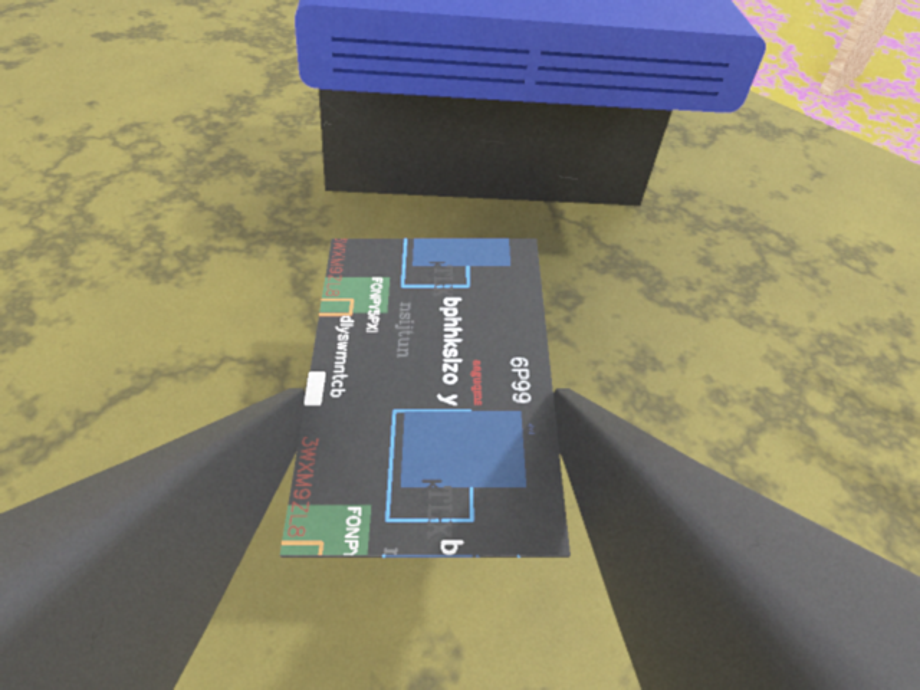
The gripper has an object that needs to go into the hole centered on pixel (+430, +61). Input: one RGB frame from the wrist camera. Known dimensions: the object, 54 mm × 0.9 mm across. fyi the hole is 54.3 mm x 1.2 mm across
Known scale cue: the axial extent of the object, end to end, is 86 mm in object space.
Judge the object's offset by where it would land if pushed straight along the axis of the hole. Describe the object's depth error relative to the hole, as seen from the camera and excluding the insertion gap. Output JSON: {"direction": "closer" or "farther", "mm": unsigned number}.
{"direction": "farther", "mm": 28.0}
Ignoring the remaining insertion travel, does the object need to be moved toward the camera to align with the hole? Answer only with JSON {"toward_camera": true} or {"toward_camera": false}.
{"toward_camera": true}
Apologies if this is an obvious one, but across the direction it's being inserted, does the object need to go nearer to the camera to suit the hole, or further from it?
nearer
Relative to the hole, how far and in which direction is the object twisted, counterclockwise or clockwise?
It's twisted 5° counterclockwise.
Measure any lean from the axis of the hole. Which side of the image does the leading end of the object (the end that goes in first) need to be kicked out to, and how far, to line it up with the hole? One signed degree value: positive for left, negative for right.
2°
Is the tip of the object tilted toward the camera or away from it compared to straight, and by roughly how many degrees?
Toward the camera, 5°
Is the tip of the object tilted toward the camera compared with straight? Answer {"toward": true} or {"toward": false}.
{"toward": true}
